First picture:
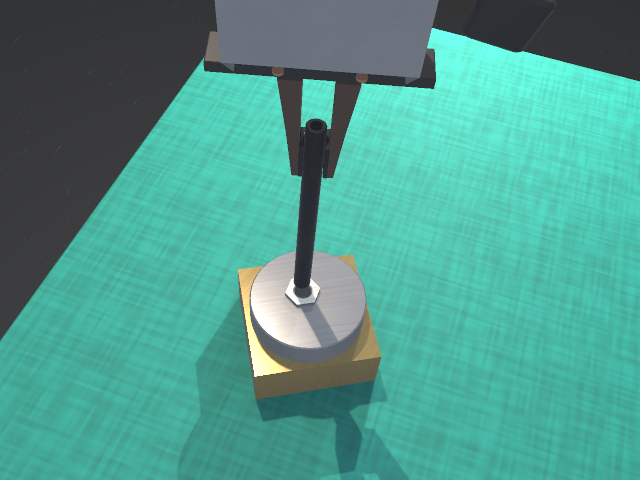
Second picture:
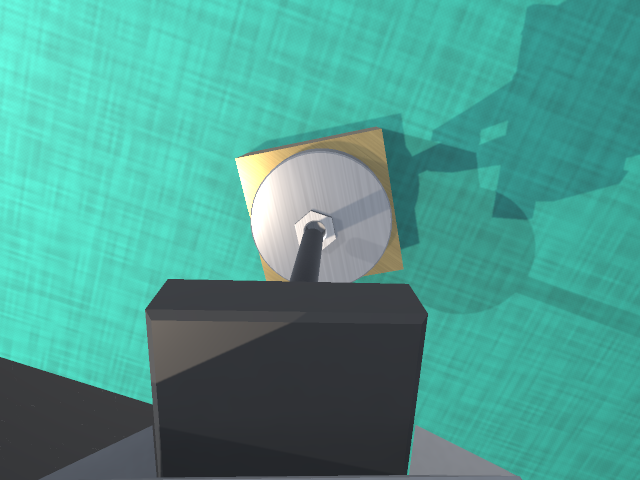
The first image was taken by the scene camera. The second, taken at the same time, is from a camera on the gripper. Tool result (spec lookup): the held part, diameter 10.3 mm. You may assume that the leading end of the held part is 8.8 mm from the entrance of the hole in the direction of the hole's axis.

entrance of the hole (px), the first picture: (302, 290)
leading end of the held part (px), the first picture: (301, 281)
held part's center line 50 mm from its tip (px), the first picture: (306, 232)
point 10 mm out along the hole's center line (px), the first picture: (303, 281)
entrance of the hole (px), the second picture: (315, 231)
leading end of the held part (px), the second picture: (312, 238)
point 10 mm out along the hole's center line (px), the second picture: (314, 237)
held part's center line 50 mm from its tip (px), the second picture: (305, 274)
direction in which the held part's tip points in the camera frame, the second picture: [0.04, -0.28, 0.96]
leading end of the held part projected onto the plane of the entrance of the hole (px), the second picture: (313, 233)
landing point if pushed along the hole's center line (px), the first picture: (301, 289)
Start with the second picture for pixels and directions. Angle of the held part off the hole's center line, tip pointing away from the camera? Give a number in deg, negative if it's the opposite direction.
0.7
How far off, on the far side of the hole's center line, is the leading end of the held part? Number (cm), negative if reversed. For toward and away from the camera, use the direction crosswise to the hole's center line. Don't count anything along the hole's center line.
0.11
